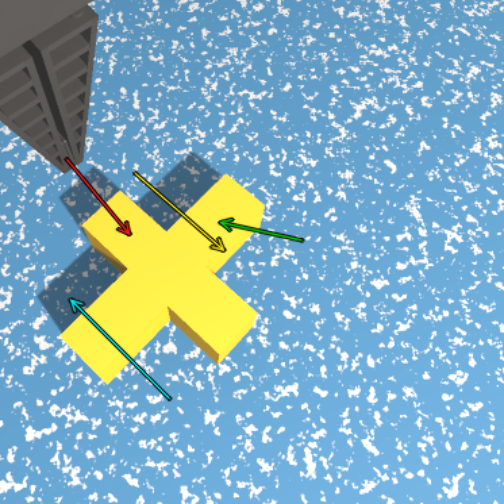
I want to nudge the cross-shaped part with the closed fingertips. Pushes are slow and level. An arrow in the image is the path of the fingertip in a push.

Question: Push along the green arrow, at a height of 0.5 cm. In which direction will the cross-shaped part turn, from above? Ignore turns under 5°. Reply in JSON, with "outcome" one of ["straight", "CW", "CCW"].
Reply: {"outcome": "CCW"}
